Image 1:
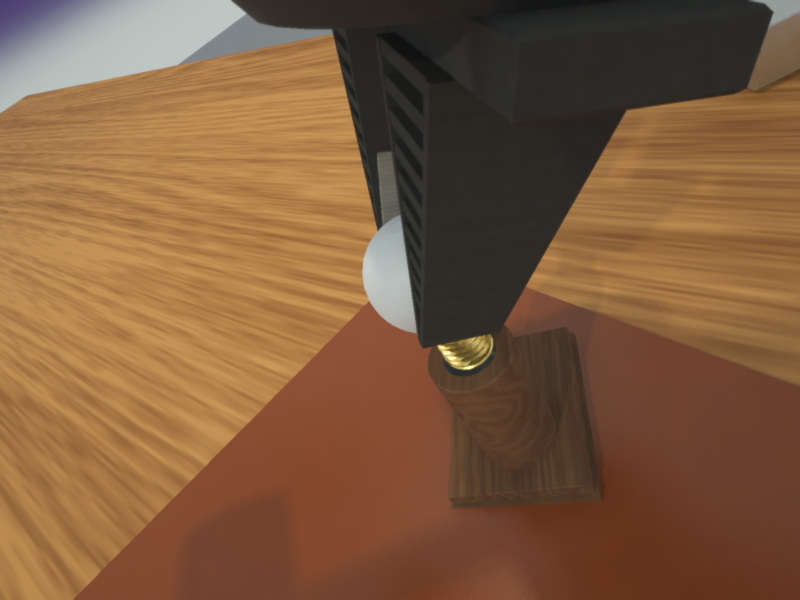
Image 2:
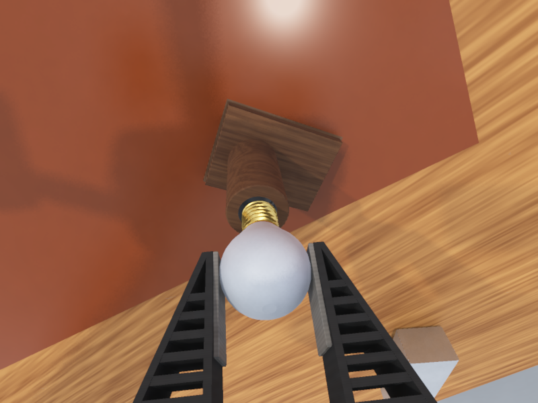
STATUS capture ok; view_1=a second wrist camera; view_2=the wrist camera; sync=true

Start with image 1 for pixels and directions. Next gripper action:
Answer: It's lined up and straight, so slide it straight in.
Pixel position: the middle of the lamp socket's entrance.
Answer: (469, 352)
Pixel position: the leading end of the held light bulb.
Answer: (469, 350)
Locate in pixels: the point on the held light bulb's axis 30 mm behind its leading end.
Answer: (416, 260)
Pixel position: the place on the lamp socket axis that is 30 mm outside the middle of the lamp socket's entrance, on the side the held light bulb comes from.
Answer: (415, 263)
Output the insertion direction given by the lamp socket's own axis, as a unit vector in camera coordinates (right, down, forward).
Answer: [0.44, 0.64, 0.63]
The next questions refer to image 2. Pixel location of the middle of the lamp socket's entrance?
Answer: (257, 213)
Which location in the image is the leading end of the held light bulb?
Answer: (259, 214)
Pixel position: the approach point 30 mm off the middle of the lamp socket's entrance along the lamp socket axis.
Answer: (264, 279)
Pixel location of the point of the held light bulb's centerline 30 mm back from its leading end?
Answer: (266, 281)
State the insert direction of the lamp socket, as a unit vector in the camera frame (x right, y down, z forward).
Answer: [-0.09, -0.54, 0.84]
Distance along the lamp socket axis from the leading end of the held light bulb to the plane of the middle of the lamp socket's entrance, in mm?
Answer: 0.2 mm
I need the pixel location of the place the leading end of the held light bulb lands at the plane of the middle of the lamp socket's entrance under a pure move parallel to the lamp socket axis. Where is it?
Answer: (259, 213)
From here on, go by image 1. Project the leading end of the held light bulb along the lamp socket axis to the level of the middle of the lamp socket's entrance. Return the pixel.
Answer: (470, 350)
